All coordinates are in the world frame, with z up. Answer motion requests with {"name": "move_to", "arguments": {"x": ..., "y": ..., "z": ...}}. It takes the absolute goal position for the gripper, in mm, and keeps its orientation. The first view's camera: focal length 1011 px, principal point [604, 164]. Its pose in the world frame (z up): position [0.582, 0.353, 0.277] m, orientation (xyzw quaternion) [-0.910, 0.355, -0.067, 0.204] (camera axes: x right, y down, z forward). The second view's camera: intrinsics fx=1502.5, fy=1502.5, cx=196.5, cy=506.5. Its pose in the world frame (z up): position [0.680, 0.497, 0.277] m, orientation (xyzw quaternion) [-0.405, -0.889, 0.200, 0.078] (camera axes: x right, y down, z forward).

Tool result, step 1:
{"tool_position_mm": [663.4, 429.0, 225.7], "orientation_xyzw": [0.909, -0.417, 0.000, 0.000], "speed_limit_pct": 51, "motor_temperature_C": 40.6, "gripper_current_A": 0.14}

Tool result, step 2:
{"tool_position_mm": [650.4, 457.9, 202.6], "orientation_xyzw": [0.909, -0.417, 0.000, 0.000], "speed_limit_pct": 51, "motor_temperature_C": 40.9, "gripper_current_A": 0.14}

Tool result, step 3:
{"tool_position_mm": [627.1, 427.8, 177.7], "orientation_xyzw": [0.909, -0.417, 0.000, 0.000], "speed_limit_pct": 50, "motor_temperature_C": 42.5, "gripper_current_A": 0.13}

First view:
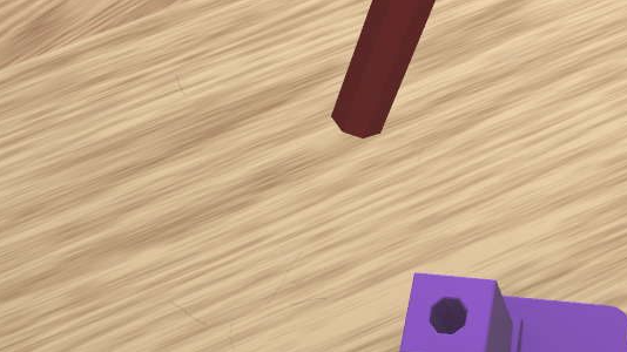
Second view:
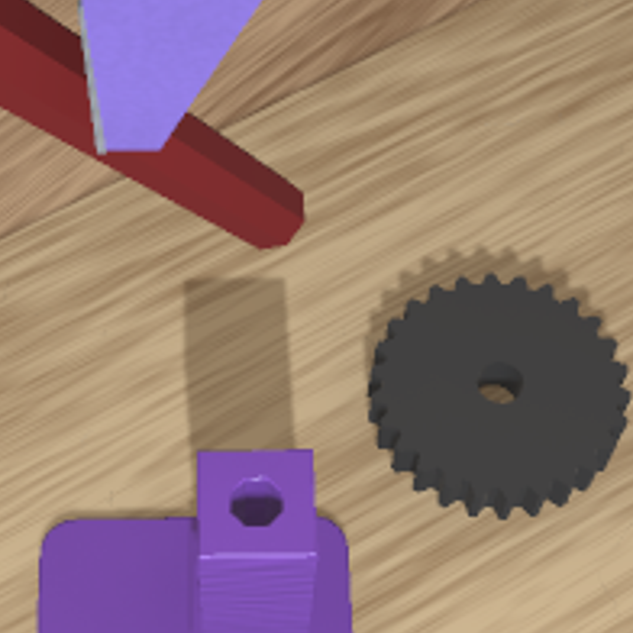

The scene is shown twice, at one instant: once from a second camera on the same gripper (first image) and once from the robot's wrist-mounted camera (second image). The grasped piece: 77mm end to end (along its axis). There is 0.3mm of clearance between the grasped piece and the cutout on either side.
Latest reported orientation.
[0.909, -0.417, 0.000, 0.000]
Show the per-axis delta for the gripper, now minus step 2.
[-23.3, -30.1, -24.9]
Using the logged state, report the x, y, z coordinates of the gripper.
[627.1, 427.8, 177.7]
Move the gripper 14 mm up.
{"name": "move_to", "arguments": {"x": 627.1, "y": 427.8, "z": 191.7}}
